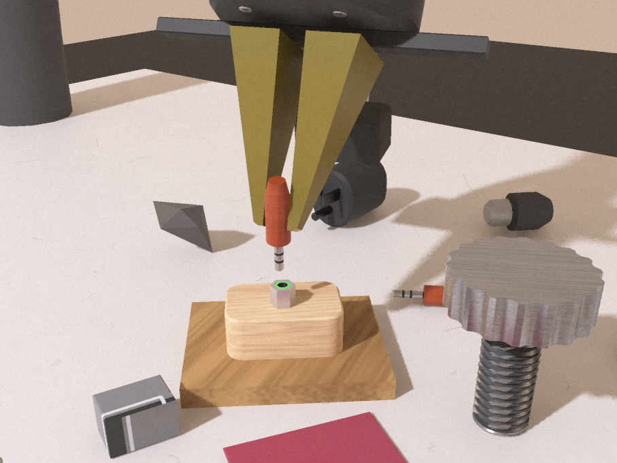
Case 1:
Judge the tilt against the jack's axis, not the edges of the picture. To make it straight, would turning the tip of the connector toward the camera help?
Yes

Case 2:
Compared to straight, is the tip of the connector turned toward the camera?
No

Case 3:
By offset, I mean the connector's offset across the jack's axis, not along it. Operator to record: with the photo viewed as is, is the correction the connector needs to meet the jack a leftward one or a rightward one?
Rightward

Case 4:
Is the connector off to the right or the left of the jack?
It's off to the left.
